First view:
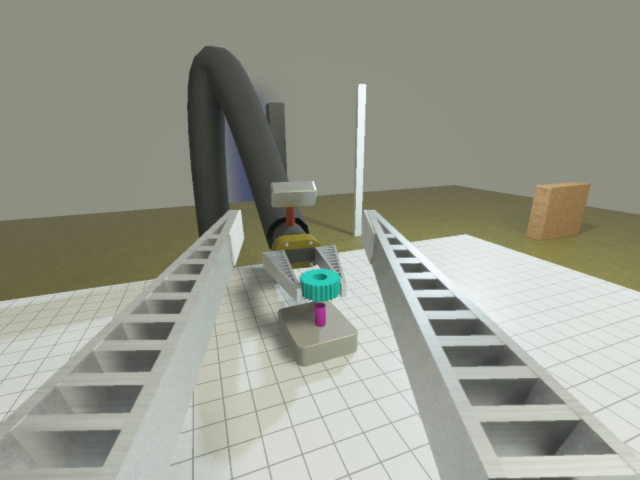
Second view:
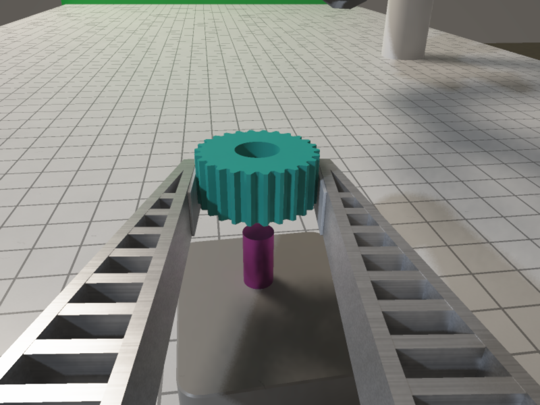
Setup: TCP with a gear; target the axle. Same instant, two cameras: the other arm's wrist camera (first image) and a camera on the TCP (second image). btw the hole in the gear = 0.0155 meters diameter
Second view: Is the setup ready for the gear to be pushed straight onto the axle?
Yes. It's lined up and straight, so slide it straight on.
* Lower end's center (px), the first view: (320, 292)
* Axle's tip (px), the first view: (320, 305)
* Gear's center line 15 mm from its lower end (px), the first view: (320, 279)
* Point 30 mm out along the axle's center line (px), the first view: (319, 279)
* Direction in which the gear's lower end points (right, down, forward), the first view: [0.01, 0.94, 0.33]
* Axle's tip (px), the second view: (258, 231)
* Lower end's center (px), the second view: (257, 196)
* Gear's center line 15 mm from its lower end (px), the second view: (257, 156)
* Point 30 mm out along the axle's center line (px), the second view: (258, 157)
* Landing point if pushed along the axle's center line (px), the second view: (257, 232)
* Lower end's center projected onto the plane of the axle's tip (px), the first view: (320, 304)

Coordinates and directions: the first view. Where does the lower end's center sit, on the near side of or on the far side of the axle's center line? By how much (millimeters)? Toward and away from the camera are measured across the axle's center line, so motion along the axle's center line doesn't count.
Far side, 0.8 mm

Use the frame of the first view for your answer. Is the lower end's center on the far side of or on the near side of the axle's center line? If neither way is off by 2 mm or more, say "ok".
ok
